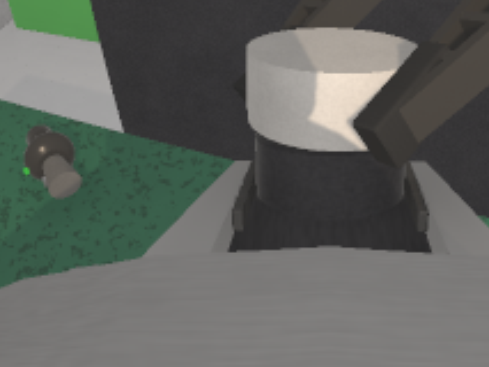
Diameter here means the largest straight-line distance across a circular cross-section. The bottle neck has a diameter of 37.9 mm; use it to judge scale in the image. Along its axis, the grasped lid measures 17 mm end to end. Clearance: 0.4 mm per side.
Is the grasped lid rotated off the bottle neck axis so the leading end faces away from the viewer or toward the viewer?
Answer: away
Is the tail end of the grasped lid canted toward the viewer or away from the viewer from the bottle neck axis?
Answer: toward
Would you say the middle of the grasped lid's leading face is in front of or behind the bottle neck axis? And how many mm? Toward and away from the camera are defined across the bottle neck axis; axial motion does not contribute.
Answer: 2.9 mm in front
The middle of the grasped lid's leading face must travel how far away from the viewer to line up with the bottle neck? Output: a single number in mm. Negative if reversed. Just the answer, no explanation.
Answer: 2.9
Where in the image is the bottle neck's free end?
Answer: (330, 130)
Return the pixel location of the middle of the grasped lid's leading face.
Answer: (333, 116)
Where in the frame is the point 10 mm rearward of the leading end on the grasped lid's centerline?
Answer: (334, 77)
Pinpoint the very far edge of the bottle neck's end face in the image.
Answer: (330, 113)
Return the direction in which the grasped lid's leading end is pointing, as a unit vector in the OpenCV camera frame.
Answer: [-0.03, 0.93, 0.36]
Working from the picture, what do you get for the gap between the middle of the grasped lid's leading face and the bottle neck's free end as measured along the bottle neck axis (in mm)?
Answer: 4.3
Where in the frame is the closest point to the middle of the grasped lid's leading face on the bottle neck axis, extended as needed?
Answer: (330, 113)
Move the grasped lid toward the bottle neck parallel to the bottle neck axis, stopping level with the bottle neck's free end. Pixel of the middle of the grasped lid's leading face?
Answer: (333, 133)
